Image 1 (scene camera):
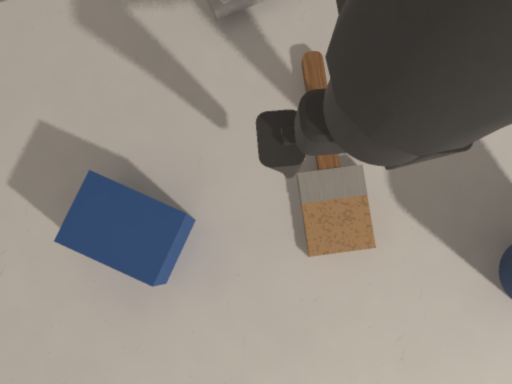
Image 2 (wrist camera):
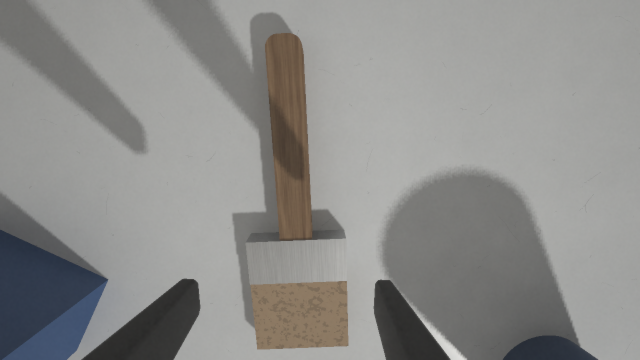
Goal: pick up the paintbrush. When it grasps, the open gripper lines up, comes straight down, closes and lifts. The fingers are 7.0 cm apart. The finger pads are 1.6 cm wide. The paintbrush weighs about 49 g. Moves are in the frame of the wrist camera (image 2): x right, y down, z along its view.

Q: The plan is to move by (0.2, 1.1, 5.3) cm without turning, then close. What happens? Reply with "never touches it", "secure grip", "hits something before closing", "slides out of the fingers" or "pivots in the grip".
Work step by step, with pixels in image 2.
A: Open fingertips: (242, 275) and (360, 276)
Their height above the table: 0.7 cm
Way in: clear.
The fingers overlap it by 0.6 cm from their tips.
Width at the pads: 5.6 cm
Once gripped, the pads press on it head-on.
Weight: about 49 g
Center of mass: (297, 241), 2.2 cm horizontally from the middle of where it's gripped
The pads can hold that.
Answer: secure grip
